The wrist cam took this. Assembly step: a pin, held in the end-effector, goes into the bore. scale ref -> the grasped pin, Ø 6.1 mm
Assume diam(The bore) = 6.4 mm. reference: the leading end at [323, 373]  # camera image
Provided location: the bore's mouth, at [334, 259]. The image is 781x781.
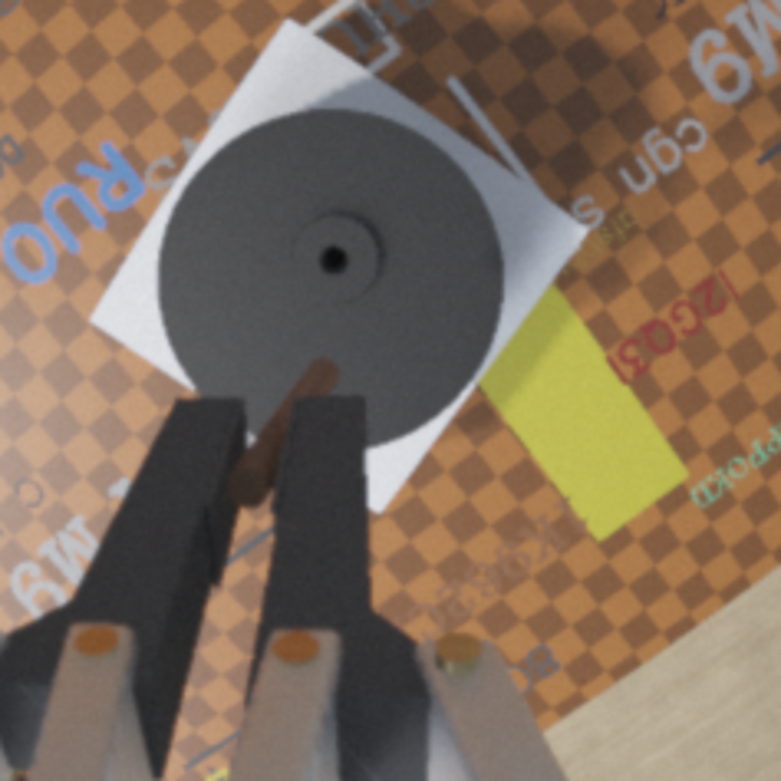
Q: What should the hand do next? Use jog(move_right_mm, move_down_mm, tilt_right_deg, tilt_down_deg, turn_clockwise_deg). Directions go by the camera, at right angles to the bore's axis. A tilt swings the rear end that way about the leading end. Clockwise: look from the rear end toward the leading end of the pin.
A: jog(0.2, -17.3, 7, -3, 0)
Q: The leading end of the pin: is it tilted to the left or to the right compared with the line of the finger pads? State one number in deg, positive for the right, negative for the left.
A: 6.4
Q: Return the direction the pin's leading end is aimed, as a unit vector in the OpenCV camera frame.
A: [0.11, -0.32, 0.94]
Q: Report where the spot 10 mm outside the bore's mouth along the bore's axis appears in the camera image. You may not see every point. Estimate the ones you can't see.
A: [332, 264]
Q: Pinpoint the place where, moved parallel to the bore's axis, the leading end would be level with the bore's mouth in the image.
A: [334, 333]
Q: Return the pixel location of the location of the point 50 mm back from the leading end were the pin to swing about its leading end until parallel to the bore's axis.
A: [302, 449]
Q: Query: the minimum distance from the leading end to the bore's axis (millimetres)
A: 17.3 mm
